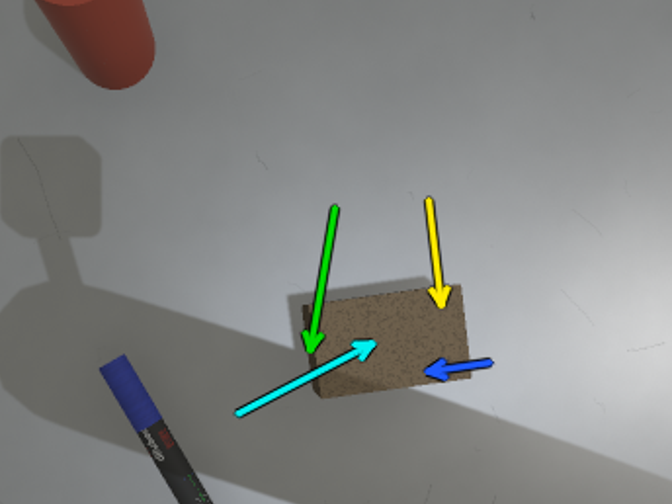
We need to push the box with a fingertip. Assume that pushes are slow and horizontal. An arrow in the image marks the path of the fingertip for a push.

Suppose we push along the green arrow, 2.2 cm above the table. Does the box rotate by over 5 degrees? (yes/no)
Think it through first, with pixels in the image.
The push goes from (335, 208) to (310, 349).
In the image, it goes mostly down.
The center of mass is at (382, 339).
The push's line passes left of the center of mass.
Pushing down, left of the center of mass, turns it counterclockwise.
Answer: yes
